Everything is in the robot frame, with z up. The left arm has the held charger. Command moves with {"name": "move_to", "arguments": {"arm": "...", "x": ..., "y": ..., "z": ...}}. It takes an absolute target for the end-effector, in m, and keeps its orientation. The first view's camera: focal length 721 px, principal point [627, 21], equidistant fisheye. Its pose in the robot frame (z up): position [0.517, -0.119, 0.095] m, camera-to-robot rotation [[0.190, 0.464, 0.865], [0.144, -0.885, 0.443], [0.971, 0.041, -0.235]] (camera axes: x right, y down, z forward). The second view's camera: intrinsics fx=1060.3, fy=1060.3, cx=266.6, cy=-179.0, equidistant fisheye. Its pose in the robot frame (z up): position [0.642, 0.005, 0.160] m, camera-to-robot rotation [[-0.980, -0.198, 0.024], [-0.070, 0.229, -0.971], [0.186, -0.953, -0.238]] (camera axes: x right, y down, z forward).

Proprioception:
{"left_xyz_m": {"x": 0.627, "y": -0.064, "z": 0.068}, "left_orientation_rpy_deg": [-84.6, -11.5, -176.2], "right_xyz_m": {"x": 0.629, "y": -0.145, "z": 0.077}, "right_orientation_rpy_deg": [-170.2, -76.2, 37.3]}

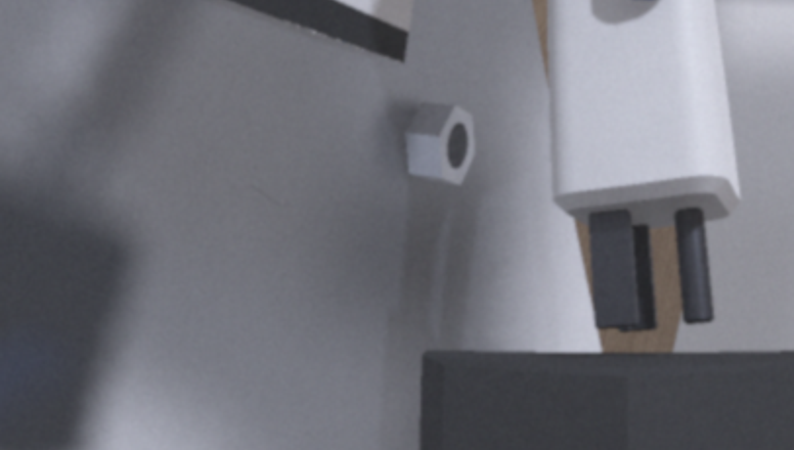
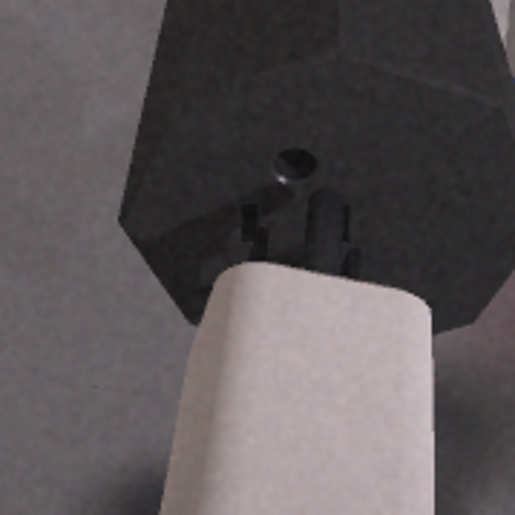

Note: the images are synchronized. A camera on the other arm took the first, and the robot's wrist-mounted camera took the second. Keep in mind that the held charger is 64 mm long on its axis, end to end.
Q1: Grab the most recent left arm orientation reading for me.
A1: [-84.6, -11.5, -176.2]
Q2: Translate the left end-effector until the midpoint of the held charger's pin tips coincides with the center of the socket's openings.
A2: {"name": "move_to", "arguments": {"arm": "left", "x": 0.630, "y": -0.068, "z": 0.069}}
